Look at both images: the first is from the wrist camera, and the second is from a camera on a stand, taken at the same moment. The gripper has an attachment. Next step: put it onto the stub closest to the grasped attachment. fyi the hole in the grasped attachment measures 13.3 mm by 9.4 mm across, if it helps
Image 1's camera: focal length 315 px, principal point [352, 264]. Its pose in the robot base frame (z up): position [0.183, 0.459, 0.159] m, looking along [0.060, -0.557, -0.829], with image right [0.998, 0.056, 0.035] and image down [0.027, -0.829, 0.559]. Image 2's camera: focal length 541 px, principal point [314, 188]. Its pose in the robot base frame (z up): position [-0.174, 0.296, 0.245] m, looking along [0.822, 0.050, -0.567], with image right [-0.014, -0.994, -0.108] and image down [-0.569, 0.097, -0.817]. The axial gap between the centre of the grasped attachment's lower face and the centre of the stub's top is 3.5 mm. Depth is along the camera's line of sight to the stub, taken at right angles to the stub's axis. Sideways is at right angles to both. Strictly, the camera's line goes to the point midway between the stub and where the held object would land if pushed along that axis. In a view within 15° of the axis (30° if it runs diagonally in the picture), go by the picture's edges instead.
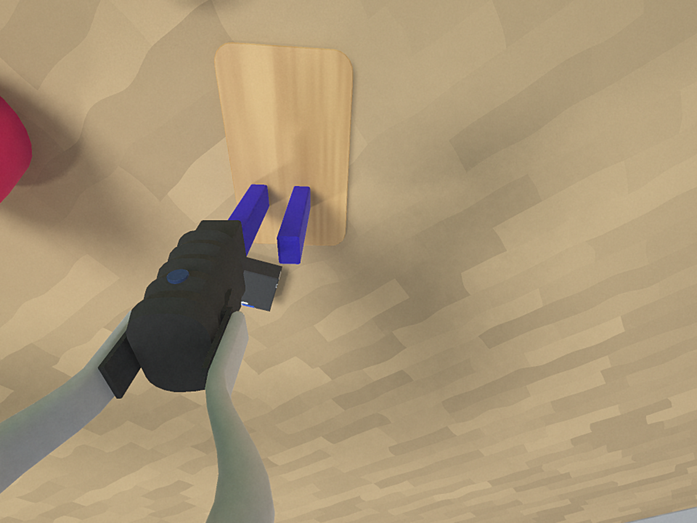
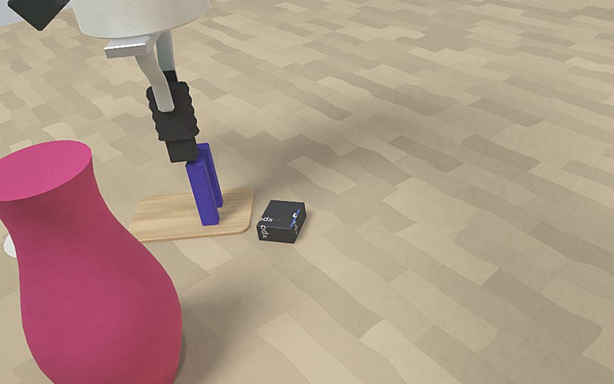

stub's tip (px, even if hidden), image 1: [230, 250]
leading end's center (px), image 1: [225, 241]
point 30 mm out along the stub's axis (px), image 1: [201, 304]
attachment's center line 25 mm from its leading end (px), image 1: [206, 284]
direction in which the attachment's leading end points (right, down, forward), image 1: [-0.12, -0.55, 0.82]
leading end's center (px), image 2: [185, 157]
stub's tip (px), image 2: [194, 161]
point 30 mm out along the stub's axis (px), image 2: [183, 122]
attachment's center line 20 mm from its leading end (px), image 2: [178, 130]
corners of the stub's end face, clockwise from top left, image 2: [187, 159], [202, 157], [200, 162], [186, 164]
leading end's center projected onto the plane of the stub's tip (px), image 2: [186, 161]
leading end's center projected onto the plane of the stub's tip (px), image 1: [227, 237]

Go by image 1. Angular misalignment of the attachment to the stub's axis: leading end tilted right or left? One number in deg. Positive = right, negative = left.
-4

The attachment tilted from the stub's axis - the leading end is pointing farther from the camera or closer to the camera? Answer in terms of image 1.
farther

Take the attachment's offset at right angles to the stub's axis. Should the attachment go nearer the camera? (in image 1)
No

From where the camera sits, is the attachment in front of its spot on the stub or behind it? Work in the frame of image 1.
in front
